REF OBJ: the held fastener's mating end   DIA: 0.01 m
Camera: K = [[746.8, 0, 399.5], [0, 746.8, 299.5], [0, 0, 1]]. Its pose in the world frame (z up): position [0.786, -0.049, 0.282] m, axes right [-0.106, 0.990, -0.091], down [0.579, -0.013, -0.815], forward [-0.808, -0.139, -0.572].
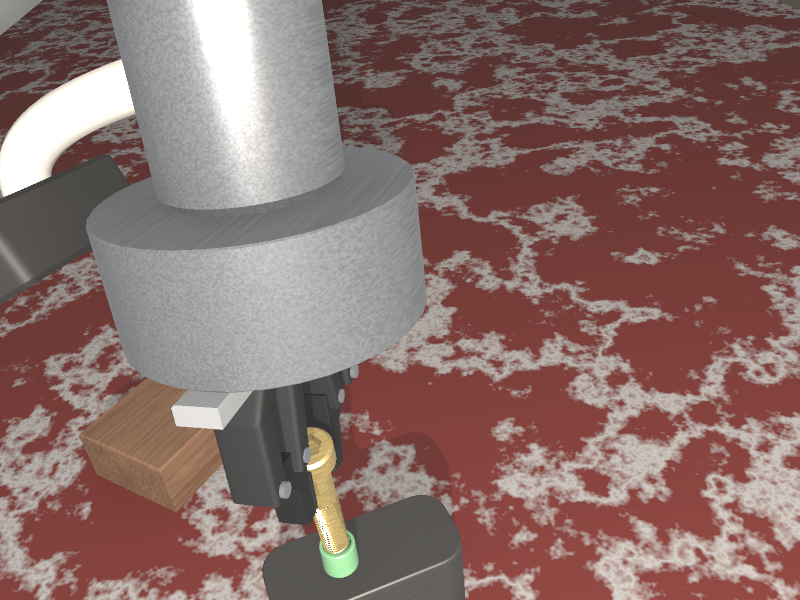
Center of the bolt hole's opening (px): (336, 542)
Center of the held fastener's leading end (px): (335, 541)
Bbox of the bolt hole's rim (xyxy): [322, 530, 351, 555]
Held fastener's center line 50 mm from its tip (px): (314, 470)
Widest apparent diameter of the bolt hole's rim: 30 px
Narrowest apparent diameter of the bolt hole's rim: 24 px
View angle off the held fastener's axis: 27 deg
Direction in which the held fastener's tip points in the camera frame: [0.07, 0.69, 0.72]
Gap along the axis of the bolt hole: 1.0 mm
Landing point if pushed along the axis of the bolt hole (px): (336, 543)
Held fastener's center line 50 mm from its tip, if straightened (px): (314, 446)
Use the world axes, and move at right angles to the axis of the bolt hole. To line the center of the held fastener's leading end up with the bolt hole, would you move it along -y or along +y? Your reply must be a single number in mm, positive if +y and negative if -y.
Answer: 0.2
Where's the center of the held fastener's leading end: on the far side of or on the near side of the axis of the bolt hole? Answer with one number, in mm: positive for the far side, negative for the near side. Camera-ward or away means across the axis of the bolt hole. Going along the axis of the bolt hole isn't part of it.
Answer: -0.2
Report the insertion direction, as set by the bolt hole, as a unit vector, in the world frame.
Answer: [0.00, 0.00, -1.00]
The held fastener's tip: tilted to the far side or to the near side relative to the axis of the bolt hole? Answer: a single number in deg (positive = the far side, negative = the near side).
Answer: 11
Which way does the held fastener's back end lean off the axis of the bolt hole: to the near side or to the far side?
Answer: Near side
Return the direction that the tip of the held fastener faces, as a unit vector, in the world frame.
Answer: [-0.19, -0.04, -0.98]
